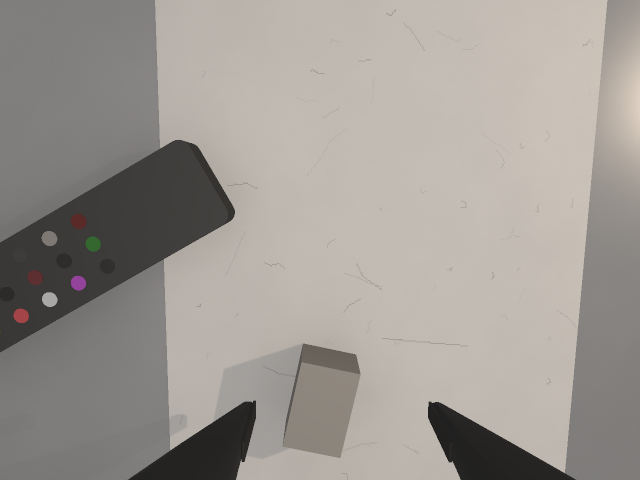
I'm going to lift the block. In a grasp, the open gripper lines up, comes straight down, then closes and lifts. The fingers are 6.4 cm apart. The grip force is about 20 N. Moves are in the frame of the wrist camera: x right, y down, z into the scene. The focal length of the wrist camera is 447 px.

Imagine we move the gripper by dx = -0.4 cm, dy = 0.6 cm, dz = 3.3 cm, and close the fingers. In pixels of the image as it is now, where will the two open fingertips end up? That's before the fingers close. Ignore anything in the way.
(256, 395) and (400, 395)

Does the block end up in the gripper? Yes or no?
No

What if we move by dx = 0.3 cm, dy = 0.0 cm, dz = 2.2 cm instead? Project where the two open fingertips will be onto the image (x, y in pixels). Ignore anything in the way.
(270, 389) and (422, 389)

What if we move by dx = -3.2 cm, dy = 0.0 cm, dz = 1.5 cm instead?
(181, 394) and (339, 395)

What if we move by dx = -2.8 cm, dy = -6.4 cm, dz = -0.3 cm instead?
(177, 236) and (352, 237)

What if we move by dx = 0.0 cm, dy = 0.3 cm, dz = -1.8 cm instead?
(247, 437) and (439, 438)

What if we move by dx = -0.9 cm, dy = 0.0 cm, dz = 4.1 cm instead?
(249, 375) and (387, 375)

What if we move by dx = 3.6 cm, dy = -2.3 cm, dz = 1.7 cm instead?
(349, 337) and (504, 338)
